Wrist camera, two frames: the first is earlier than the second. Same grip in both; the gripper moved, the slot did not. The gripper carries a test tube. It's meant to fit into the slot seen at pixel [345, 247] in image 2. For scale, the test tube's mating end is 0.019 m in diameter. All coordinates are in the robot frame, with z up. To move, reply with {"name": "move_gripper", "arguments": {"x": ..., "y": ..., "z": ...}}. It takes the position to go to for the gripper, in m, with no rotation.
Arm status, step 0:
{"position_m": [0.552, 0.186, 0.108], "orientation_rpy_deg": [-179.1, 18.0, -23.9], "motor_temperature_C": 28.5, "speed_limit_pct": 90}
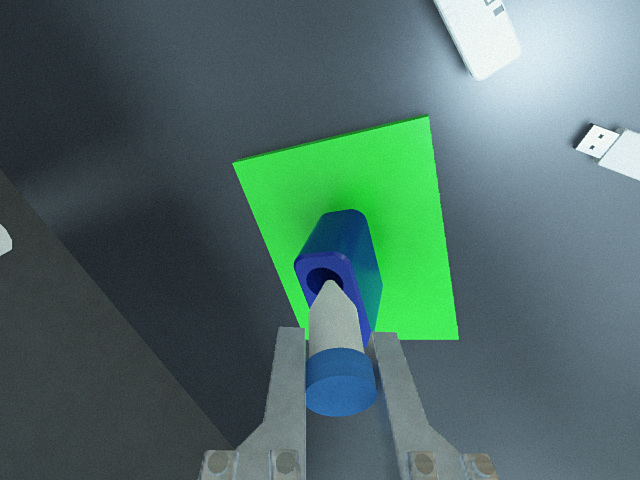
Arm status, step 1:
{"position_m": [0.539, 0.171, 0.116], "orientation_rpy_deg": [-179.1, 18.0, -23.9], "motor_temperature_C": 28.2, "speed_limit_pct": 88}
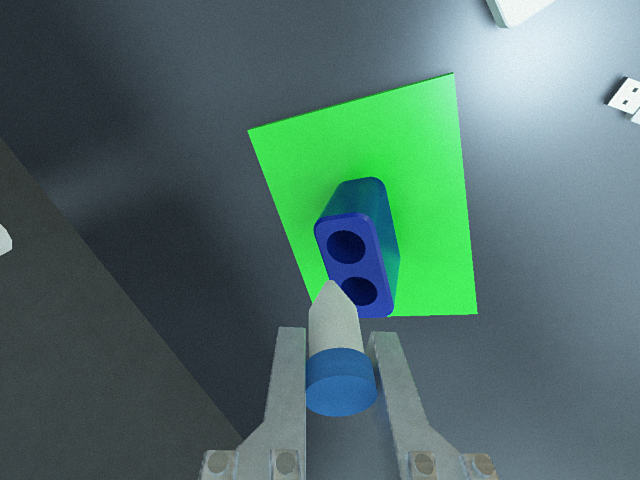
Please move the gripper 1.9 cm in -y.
{"name": "move_gripper", "arguments": {"x": 0.539, "y": 0.152, "z": 0.116}}
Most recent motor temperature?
28.2 C
